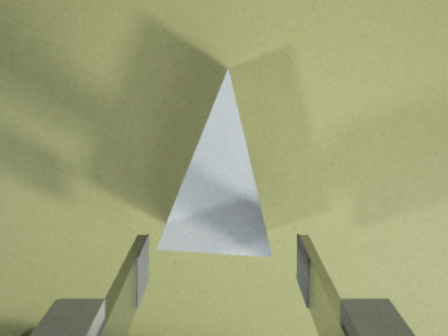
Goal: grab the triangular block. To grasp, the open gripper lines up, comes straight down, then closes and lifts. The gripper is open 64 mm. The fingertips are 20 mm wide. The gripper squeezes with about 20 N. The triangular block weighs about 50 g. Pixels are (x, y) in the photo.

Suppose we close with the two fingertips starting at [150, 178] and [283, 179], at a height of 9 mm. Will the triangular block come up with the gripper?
Yes.
